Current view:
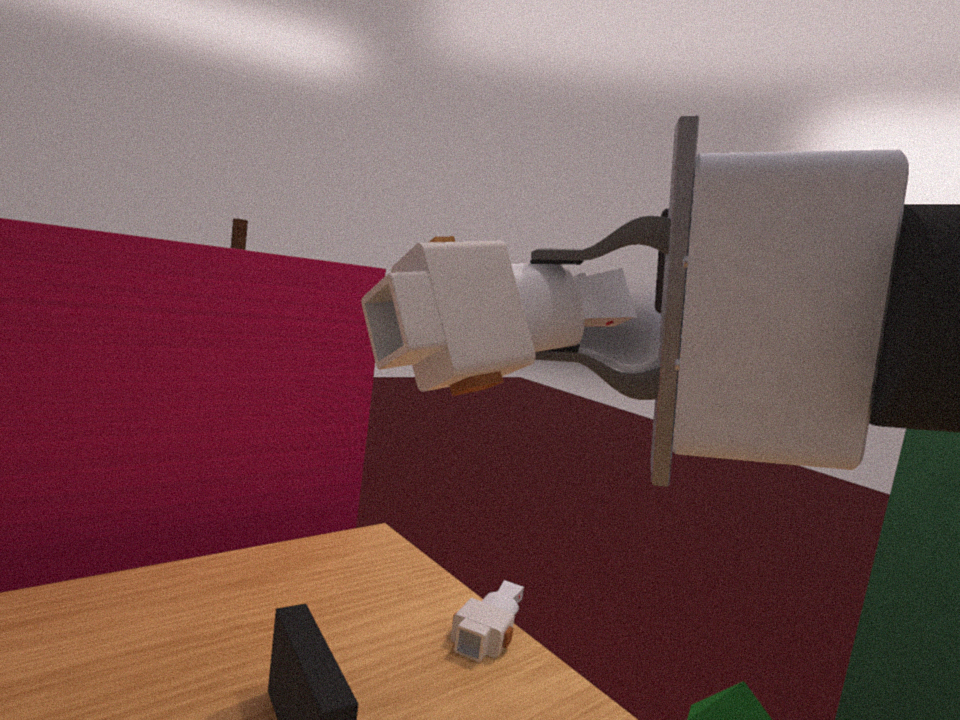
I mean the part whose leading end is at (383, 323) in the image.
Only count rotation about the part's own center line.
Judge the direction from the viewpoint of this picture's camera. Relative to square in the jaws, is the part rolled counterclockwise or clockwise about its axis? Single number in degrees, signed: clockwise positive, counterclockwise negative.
-25.8
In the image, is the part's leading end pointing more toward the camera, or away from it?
Toward
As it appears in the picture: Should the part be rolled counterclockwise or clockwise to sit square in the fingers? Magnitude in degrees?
25.8° clockwise
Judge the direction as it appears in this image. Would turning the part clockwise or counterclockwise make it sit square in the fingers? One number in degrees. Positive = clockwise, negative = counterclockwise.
25.8
